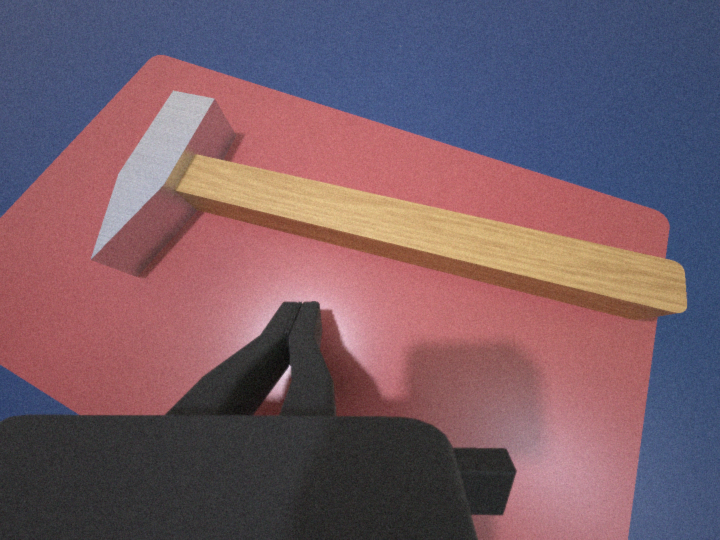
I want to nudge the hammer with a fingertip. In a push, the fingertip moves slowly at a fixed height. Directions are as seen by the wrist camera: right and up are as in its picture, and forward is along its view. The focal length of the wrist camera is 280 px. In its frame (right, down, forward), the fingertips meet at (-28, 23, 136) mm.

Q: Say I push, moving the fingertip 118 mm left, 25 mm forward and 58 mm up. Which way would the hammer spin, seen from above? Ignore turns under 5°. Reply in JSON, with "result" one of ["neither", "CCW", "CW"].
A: {"result": "CW"}

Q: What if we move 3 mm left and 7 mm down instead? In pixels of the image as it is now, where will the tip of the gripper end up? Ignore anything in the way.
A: (295, 332)
